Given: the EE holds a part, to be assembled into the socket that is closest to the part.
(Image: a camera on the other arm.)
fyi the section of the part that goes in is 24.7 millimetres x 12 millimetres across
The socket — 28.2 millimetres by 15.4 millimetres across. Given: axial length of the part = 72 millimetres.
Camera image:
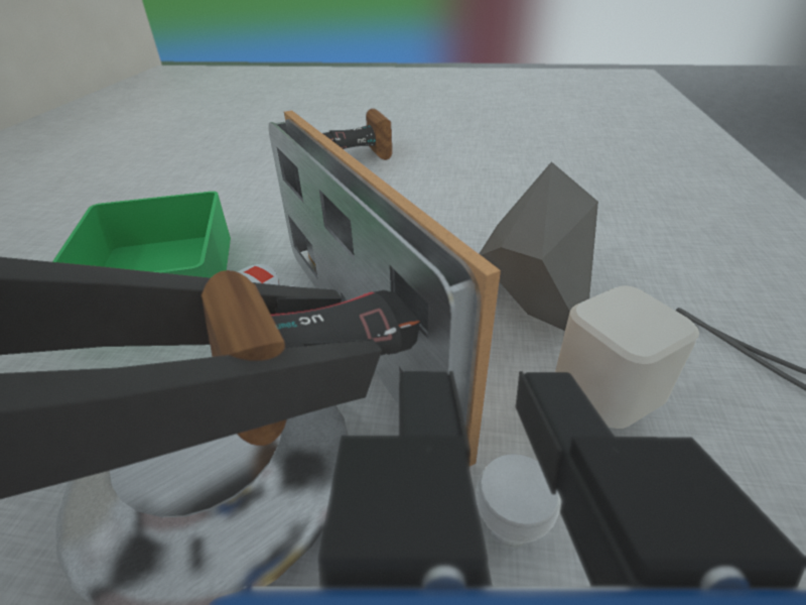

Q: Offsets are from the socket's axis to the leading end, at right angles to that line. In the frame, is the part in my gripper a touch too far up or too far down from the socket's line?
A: down
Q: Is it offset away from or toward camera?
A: Away
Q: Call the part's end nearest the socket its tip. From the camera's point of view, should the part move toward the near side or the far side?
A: Toward the near side.
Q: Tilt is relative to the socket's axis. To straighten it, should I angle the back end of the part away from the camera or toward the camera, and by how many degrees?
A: Away from the camera, 5 degrees
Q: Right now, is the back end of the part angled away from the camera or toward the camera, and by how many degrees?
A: Toward the camera, 5 degrees
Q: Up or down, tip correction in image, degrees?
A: Up 6°
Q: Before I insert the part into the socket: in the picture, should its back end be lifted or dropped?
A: Dropped
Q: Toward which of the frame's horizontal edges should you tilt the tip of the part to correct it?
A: Toward the top edge
